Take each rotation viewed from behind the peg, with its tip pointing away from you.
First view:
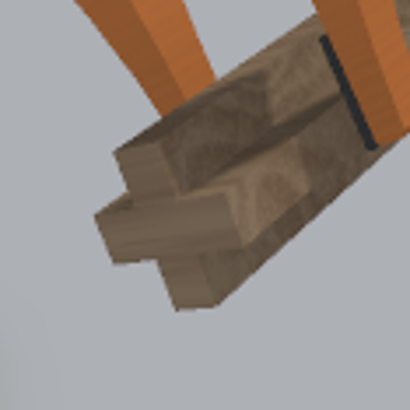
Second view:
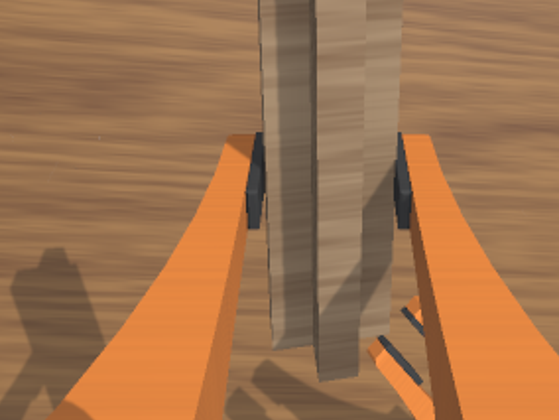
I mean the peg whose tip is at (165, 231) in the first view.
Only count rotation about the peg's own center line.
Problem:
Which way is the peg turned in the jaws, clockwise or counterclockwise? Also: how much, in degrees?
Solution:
9 degrees counterclockwise
